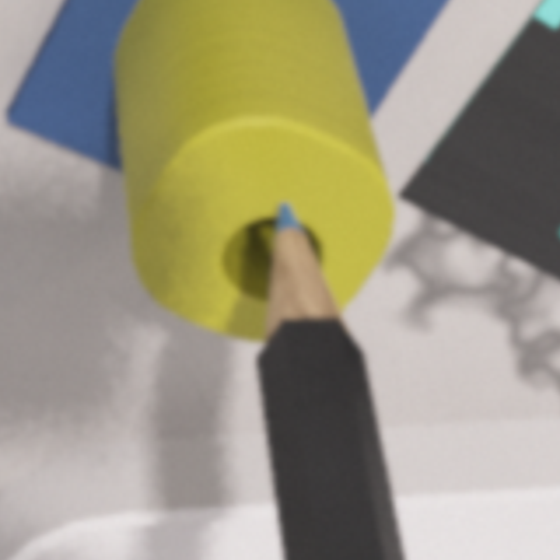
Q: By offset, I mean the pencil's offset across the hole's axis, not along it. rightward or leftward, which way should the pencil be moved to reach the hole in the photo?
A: leftward
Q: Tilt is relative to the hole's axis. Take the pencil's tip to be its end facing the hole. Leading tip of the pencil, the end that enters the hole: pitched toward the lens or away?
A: Toward the lens
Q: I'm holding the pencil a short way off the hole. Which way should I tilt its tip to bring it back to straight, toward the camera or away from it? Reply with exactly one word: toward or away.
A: away
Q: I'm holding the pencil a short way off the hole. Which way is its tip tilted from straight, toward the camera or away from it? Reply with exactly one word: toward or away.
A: toward
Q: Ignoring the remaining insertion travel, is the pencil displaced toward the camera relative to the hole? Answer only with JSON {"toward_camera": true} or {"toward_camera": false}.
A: {"toward_camera": true}
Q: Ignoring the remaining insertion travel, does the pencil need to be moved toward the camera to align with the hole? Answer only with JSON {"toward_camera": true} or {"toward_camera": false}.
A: {"toward_camera": false}
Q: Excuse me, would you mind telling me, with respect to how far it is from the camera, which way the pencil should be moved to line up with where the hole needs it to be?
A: Farther from the camera
